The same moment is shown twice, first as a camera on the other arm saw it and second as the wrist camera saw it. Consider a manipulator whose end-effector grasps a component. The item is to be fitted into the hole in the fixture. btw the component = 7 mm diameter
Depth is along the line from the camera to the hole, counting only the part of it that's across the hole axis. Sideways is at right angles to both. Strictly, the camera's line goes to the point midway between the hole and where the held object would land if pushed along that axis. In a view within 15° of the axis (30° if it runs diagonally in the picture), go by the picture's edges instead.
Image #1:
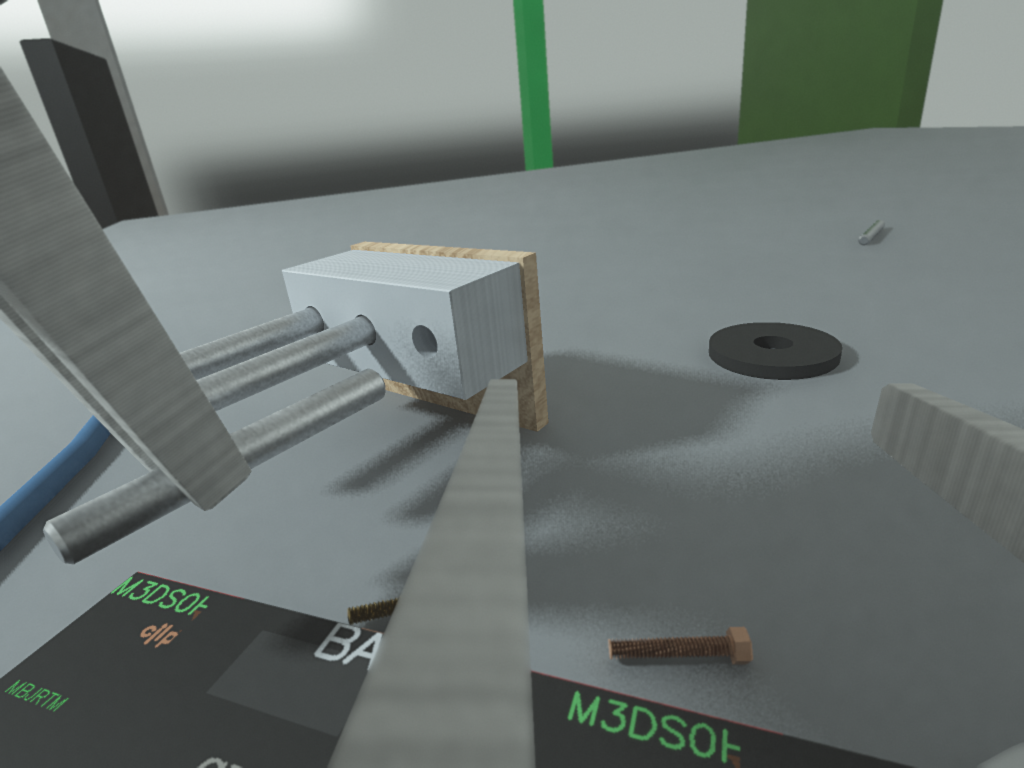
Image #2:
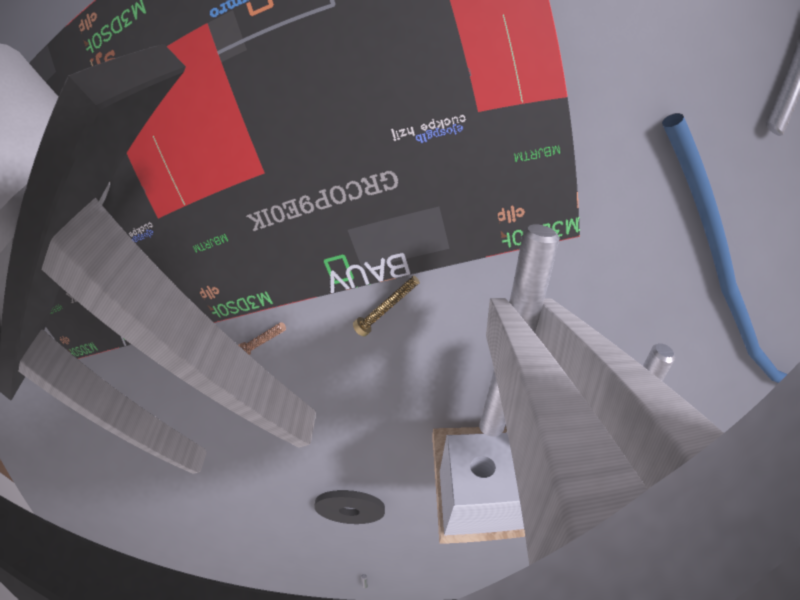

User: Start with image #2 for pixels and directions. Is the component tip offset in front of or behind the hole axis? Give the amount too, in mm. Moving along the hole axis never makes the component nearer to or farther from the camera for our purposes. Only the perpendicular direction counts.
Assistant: Behind, 3.6 mm
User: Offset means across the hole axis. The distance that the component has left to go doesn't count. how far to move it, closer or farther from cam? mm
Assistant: closer, 3.6 mm
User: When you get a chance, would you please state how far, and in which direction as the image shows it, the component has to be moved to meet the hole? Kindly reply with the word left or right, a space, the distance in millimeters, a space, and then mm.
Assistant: right 1.4 mm
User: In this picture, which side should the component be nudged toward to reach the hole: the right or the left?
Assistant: It should be nudged toward the right.
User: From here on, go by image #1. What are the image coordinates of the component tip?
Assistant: [376, 382]
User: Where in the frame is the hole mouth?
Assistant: [424, 341]
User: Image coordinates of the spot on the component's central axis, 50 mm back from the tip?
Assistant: [122, 511]
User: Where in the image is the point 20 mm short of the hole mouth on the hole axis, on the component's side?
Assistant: [355, 374]
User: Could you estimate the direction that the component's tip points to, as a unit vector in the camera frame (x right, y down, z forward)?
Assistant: [0.59, -0.38, 0.71]
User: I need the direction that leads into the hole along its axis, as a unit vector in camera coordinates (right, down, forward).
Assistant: [0.59, -0.38, 0.71]
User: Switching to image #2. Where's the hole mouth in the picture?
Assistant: [483, 466]
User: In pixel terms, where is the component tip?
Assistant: [491, 427]
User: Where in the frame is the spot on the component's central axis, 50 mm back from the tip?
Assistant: [533, 271]
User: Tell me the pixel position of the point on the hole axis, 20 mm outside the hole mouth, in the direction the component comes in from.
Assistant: [496, 428]
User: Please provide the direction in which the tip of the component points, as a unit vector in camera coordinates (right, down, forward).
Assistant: [-0.01, 0.82, 0.58]
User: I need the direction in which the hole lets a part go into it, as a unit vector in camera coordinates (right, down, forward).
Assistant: [-0.01, 0.82, 0.58]
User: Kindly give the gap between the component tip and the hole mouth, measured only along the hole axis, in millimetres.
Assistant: 15.1 mm
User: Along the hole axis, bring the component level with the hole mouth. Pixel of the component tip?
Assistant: [481, 456]
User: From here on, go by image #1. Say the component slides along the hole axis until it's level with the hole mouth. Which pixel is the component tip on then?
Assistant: [426, 357]
